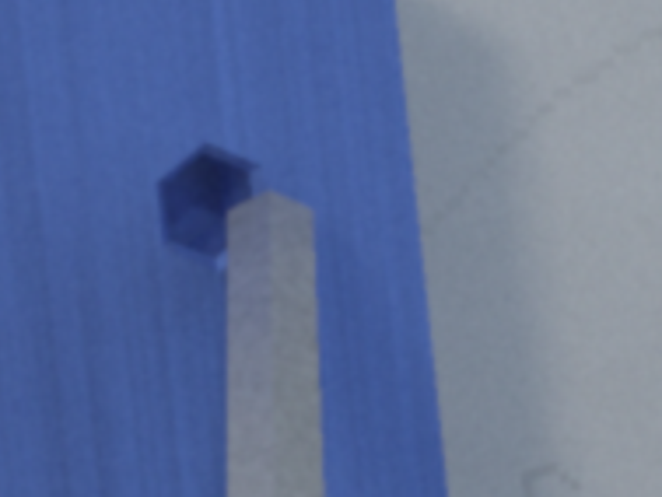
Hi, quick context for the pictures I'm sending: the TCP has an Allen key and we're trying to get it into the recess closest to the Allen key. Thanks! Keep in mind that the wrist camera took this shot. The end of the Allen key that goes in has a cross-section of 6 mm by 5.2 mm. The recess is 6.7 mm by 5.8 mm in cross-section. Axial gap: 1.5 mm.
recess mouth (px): [212, 206]
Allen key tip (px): [270, 227]
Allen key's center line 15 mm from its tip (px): [273, 377]
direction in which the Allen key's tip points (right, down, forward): [-0.05, -0.44, 0.89]
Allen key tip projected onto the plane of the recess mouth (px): [261, 224]
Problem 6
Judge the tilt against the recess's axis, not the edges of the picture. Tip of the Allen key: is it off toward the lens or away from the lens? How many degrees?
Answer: Away from the lens, 10.8°
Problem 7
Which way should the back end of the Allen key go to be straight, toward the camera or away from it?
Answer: Away from the camera, by 10.8°.
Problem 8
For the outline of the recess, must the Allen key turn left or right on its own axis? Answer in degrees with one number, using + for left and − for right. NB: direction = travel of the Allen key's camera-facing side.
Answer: 0.0
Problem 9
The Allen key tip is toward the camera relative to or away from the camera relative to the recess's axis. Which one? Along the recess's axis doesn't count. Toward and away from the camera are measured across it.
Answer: away
